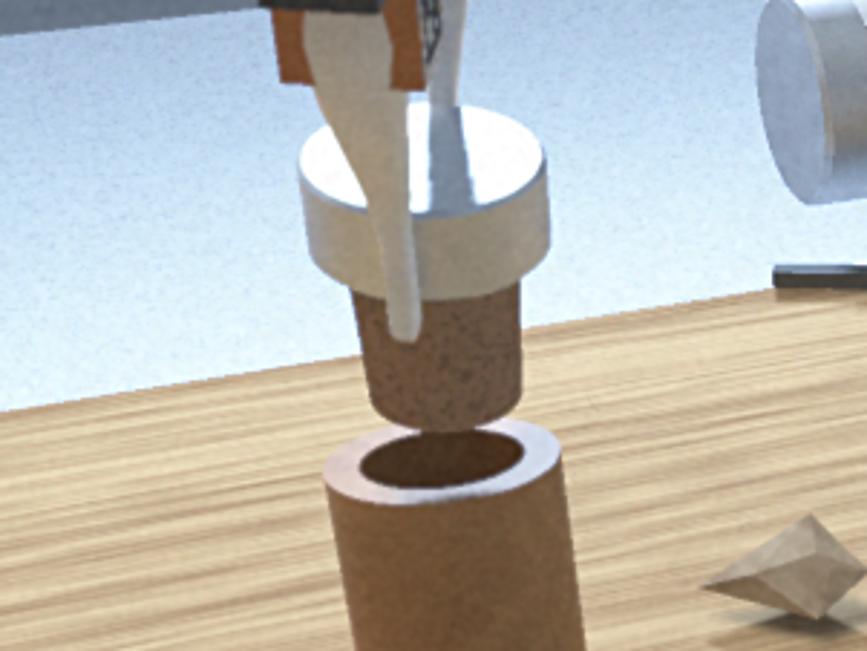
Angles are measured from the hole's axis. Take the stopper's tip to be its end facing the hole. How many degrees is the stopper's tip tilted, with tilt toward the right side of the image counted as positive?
-2°
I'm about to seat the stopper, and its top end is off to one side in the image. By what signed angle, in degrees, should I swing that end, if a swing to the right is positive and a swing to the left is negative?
-2°
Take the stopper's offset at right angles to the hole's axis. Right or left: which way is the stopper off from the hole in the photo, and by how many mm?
Right, 2.3 mm
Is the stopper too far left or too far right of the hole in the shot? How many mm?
Right, 2.3 mm
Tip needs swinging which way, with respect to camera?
Toward the camera.
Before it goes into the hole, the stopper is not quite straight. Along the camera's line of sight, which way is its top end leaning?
Toward the camera
